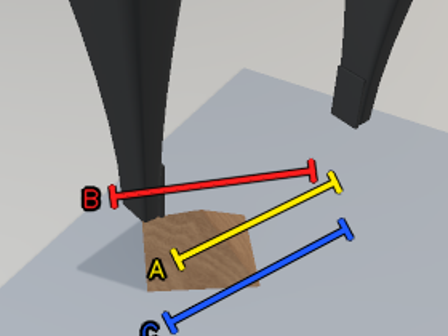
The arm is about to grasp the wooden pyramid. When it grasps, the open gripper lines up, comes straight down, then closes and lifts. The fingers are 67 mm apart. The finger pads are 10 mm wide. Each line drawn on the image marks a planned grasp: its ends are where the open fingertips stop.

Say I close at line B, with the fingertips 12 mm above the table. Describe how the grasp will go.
The fingers miss it, and close on air.
